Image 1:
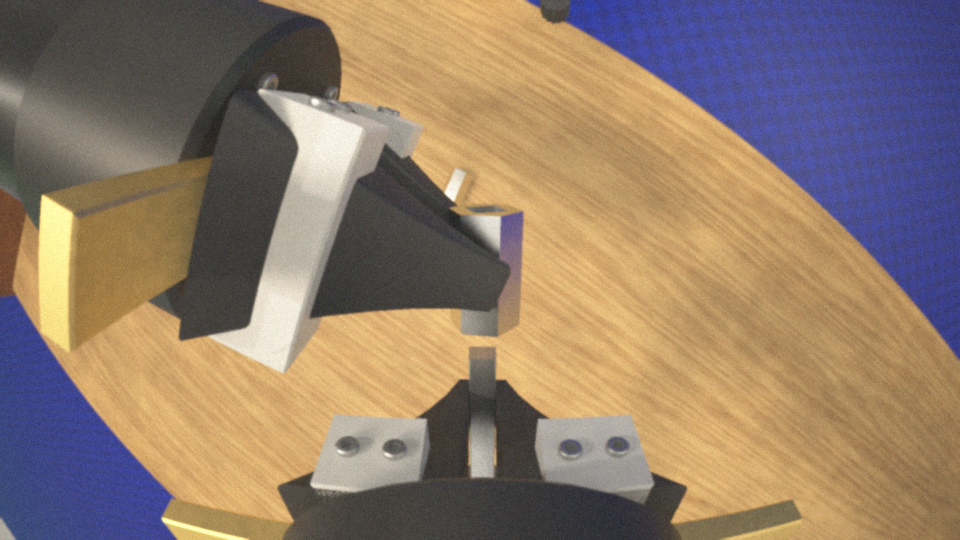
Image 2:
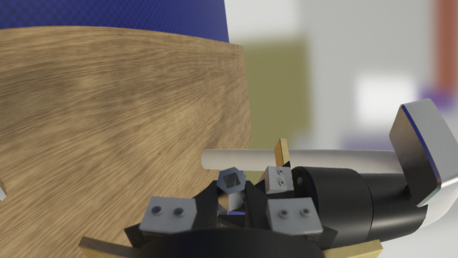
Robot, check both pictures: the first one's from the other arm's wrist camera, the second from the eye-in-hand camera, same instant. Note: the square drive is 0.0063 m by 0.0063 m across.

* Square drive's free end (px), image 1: (482, 352)
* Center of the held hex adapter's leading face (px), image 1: (484, 323)
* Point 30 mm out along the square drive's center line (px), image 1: (482, 225)
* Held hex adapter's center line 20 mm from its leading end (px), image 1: (485, 231)
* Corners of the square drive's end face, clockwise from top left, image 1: (469, 346), (495, 346), (496, 359), (468, 359)
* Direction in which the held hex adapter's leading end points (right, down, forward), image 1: [-0.01, 0.95, 0.31]
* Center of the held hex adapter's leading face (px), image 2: (231, 199)
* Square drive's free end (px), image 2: (222, 205)
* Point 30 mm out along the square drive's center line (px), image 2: (220, 185)
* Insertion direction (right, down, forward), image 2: [0.01, 0.63, 0.77]
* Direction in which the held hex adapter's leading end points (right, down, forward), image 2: [0.01, 0.64, 0.77]
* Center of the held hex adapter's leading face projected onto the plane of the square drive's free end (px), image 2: (231, 205)
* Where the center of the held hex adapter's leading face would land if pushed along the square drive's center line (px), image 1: (484, 363)

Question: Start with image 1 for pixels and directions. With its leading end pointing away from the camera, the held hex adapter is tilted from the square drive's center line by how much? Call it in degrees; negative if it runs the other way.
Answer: 0.3

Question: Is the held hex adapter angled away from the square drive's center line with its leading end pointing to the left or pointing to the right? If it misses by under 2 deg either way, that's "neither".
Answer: neither

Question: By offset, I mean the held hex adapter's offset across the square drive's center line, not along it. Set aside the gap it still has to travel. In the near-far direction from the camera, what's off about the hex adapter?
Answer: It's too near the camera.

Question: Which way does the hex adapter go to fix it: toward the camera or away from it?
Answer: Away from the camera, 5.4 mm.

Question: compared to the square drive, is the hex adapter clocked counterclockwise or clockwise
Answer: counterclockwise

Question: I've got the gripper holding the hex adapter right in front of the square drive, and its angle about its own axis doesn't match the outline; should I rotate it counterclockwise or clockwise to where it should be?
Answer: Rotate it 20.4° clockwise.
